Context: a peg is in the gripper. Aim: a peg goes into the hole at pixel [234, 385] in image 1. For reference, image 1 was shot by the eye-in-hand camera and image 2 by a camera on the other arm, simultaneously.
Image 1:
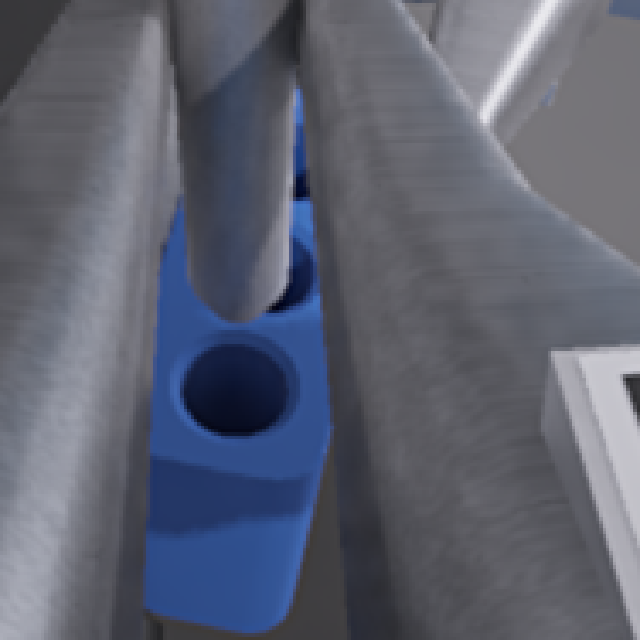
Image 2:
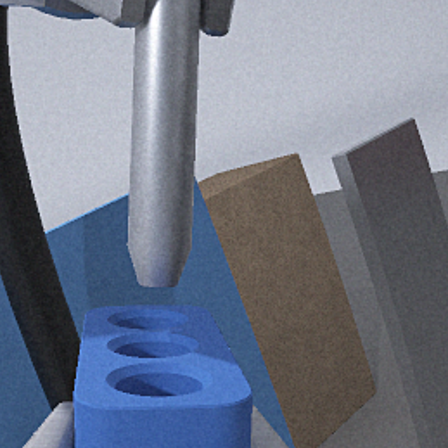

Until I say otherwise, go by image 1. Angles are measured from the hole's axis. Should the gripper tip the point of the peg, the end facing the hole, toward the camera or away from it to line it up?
Toward the camera
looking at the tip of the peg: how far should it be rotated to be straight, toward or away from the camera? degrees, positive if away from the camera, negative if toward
-3°
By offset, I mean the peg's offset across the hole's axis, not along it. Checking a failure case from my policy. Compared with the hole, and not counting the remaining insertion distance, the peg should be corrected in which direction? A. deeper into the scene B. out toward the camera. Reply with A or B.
B
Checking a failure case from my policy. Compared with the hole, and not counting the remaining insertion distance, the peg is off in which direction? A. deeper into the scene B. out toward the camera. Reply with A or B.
A
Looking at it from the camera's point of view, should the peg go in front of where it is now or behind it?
front
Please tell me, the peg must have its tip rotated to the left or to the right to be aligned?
To the left.
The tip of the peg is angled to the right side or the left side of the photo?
It is angled to the right side.
